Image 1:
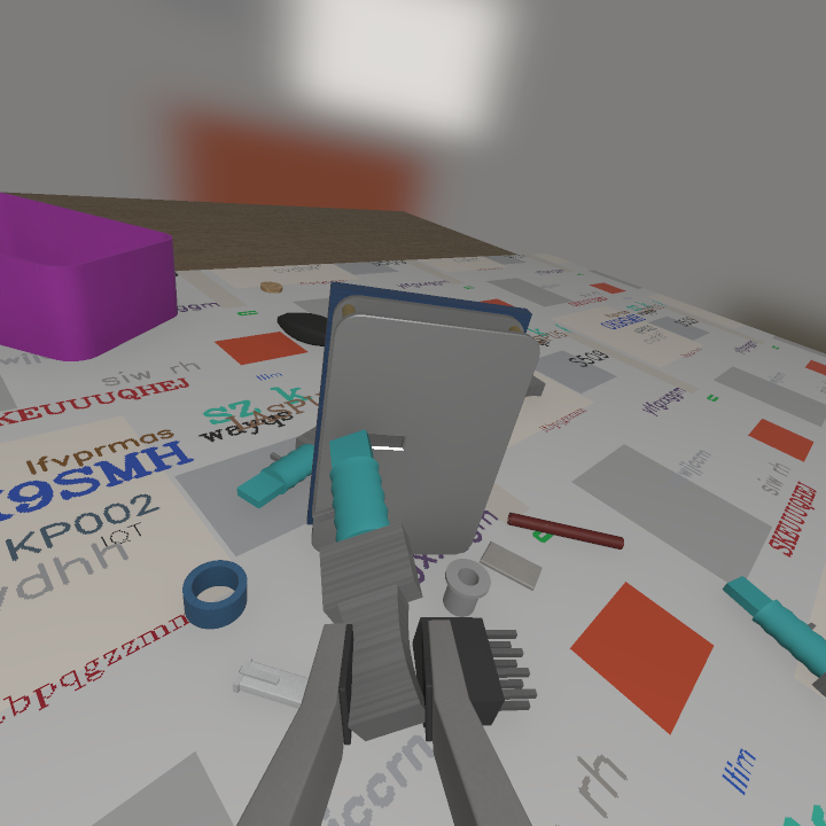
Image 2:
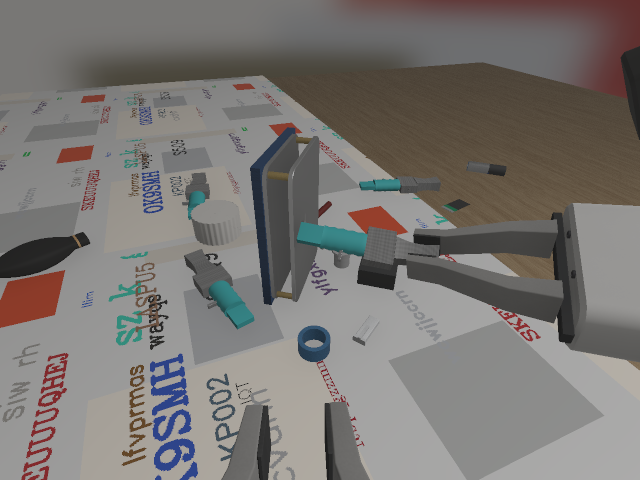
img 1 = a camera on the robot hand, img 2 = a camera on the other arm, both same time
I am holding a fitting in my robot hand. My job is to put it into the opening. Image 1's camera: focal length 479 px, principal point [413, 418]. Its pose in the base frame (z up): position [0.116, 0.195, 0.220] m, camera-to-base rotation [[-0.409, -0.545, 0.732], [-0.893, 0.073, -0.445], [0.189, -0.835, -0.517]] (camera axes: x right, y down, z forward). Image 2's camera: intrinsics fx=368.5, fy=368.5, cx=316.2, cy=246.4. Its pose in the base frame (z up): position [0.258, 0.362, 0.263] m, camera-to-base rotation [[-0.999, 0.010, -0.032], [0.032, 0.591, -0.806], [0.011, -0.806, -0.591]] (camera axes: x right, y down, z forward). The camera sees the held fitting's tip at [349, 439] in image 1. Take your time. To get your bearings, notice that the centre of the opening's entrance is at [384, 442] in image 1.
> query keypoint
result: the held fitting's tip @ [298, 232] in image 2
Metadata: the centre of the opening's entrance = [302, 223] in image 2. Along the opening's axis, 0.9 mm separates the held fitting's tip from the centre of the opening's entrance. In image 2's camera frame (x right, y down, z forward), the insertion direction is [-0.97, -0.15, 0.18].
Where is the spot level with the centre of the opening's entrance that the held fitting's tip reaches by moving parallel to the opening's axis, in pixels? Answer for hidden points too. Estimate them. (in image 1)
[349, 437]

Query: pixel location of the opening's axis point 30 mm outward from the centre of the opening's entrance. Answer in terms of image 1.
[393, 491]

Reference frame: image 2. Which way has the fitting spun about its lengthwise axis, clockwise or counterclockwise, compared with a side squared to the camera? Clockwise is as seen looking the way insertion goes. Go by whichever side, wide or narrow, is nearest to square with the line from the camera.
Clockwise

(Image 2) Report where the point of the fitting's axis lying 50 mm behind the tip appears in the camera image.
[365, 245]

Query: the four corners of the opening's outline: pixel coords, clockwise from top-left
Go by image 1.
[366, 435], [404, 437], [402, 449], [364, 446]

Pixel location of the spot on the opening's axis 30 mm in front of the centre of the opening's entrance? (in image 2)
[340, 228]

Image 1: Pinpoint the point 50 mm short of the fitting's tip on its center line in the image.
[365, 542]

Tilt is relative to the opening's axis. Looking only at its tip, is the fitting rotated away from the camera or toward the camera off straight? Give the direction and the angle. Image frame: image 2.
Toward the camera, 7°

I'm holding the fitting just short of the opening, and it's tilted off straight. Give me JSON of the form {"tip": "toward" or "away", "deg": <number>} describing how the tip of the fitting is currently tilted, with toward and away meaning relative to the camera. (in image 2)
{"tip": "toward", "deg": 7}

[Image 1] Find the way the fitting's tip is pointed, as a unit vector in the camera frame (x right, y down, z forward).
[-0.20, -0.64, 0.74]

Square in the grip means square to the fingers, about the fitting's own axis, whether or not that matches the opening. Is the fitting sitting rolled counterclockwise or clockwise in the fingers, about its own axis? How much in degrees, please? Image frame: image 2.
Counterclockwise, 14°

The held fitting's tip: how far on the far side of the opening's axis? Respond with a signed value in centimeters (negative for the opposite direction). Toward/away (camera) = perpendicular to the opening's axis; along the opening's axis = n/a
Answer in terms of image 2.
-1.3

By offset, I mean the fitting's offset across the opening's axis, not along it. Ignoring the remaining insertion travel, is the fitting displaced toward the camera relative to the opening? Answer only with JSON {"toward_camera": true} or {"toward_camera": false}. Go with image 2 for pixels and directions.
{"toward_camera": true}

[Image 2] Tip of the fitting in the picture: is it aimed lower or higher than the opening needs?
higher

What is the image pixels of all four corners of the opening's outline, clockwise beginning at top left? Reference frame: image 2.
[305, 214], [305, 220], [300, 231], [300, 225]

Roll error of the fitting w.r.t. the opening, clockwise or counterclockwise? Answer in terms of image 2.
Counterclockwise

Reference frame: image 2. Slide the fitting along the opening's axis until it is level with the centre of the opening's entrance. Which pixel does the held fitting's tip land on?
[297, 231]

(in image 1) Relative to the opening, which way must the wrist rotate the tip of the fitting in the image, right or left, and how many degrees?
Right, 2 degrees

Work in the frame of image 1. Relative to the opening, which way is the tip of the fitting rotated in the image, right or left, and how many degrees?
Left, 2 degrees
